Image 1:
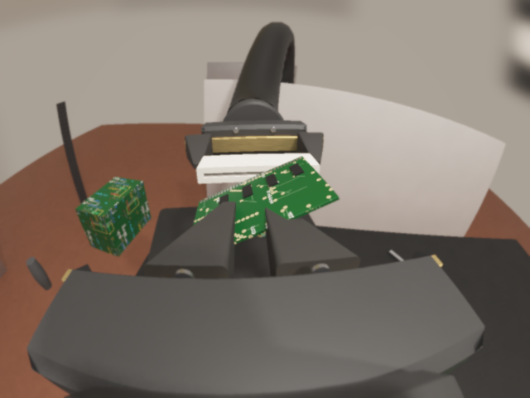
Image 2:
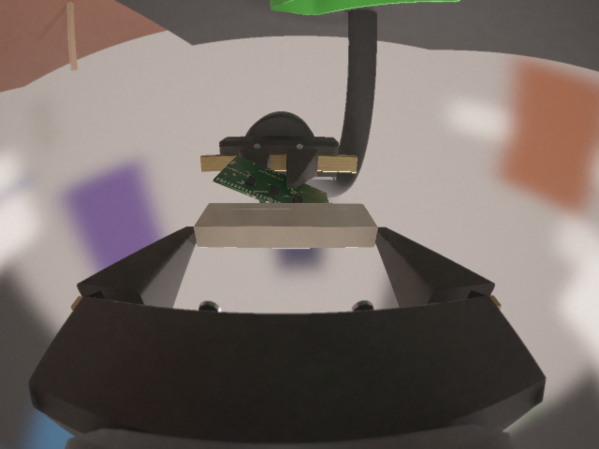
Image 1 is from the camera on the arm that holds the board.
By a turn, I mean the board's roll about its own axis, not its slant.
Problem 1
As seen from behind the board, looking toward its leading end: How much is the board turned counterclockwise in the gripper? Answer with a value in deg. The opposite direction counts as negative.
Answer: 22.8
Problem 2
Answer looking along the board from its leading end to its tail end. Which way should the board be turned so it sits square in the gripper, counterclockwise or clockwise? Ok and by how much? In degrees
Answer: 22.8 degrees counterclockwise
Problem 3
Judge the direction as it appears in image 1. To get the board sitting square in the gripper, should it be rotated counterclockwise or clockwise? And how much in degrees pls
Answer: 22.8 degrees clockwise
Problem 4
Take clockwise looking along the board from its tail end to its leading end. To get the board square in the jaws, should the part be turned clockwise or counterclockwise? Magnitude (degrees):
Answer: 22.8 degrees clockwise
